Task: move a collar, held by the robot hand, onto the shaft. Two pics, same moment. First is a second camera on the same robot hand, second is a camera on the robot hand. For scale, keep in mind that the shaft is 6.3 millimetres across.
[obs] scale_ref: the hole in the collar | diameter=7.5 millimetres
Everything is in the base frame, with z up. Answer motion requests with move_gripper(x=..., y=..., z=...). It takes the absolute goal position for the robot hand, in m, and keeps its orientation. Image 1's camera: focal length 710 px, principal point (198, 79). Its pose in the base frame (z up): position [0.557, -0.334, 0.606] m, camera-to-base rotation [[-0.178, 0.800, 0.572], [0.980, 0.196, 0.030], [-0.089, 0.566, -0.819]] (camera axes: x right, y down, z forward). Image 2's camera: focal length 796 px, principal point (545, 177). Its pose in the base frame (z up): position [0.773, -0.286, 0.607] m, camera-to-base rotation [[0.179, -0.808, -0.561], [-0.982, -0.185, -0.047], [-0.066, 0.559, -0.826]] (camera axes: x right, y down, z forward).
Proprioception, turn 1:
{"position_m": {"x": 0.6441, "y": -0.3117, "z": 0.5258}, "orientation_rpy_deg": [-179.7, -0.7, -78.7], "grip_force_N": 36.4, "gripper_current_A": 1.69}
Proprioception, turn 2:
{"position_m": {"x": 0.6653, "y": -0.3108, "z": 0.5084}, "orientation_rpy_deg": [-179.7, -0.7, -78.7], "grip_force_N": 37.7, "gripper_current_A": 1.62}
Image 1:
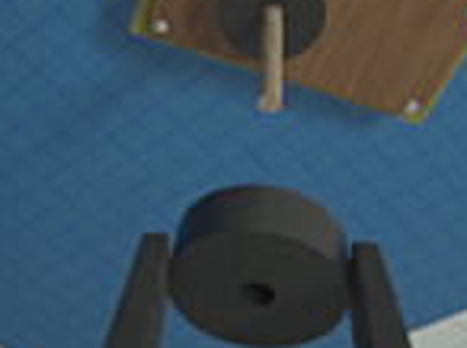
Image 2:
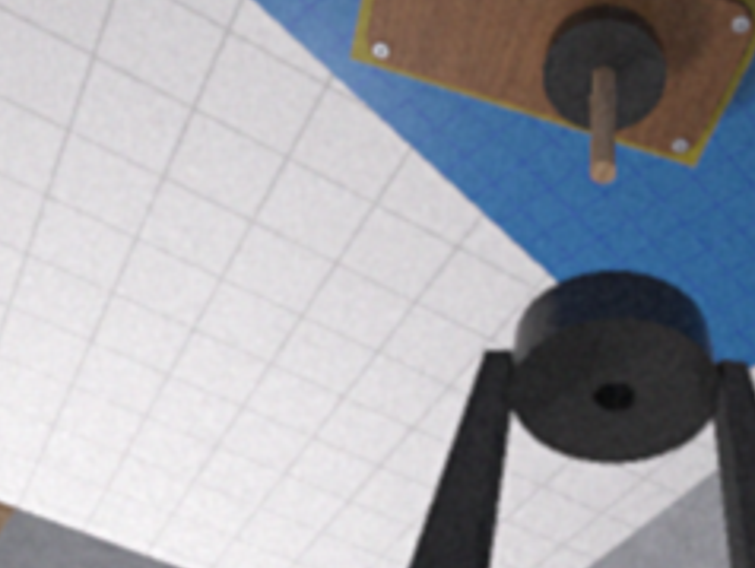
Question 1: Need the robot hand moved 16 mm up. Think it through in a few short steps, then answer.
Now at {"x": 0.6653, "y": -0.3108, "z": 0.5084}
Move by {"x": 0.0000, "y": 0.0000, "z": 0.0160}
x: 0.6653 + 0.0000 = 0.6653
y: -0.3108 + 0.0000 = -0.3108
z: 0.5084 + 0.0160 = 0.5244
So: move_gripper(x=0.6653, y=-0.3108, z=0.5244)
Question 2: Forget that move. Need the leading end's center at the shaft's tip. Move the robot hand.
move_gripper(x=0.6671, y=-0.3085, z=0.4548)
